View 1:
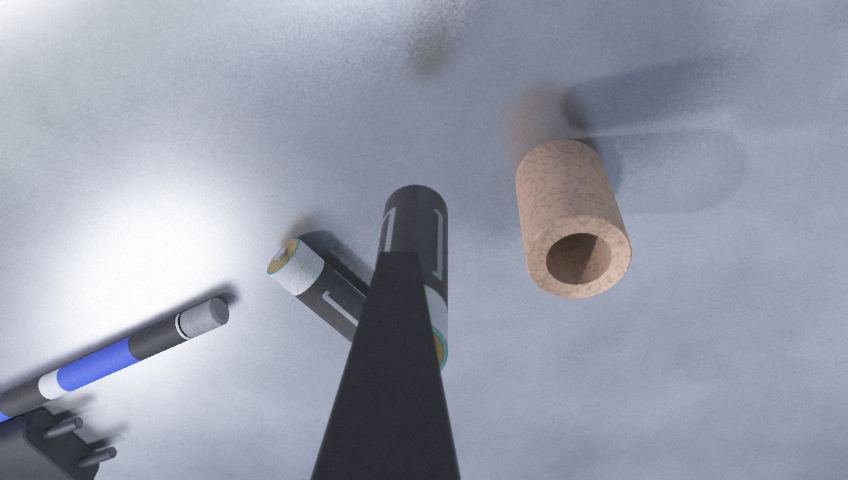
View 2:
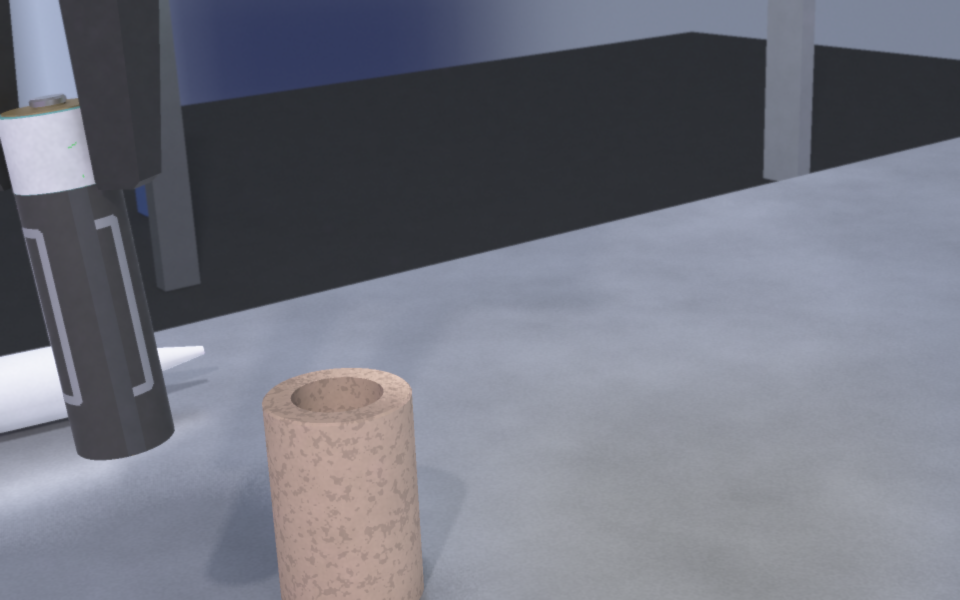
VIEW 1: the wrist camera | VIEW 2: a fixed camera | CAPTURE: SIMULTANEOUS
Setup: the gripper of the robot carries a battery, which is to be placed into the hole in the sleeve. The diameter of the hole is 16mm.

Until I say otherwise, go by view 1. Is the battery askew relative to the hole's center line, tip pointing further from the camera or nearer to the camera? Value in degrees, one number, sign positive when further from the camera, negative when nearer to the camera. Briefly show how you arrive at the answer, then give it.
If it were straight, the battery would be seen about 34° from end-on
It's seen about 28° from end-on
Its tail end leans 34 - 28 = 6° nearer to the camera, so its tip points further from the camera
So: 6
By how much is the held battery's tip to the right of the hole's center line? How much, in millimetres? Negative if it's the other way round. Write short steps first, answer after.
Tip at (415, 212), hole at (578, 259)
Gap along the axis ≈ 7.4 mm
Pushed straight in, it lands at (417, 195)
Its miss has a component of 154.7 px to the left
Scale that way ≈ 4.2 px/mm
Offset = 154.7 / 4.2 = 36.8 mm
So: -36.8
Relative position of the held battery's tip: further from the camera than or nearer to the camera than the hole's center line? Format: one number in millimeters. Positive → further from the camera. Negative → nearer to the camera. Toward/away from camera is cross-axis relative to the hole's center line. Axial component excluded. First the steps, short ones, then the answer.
View 1: tip at (415, 212), hole at (578, 259)
View 2: tip at (126, 442), hole at (337, 394)
Let g be the gap along the axis, d the offset away from view 1's camera, and s the offset to the right in view 1
s ≈ -36.9 mm
In view 1 it looks -18.0 mm out along the axis: 0.62 g + 0.77 d + 0.13 s = -18.0
In view 2 it looks -4.3 mm out along the axis: 0.93 g - 0.09 d + 0.36 s = -4.3
Solving: g = 7.4 mm, d = -23.1 mm
So: -23.1
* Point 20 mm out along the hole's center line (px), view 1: (591, 313)
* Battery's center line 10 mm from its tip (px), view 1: (414, 234)
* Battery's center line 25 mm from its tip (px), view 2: (89, 280)
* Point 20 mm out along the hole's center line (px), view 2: (328, 284)
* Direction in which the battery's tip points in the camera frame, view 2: [0.14, 0.95, 0.27]
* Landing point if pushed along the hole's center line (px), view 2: (132, 487)
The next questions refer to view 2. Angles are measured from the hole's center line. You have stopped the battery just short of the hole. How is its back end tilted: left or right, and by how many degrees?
Left, 5°
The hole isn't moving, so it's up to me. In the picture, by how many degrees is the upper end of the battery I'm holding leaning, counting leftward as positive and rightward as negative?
5°
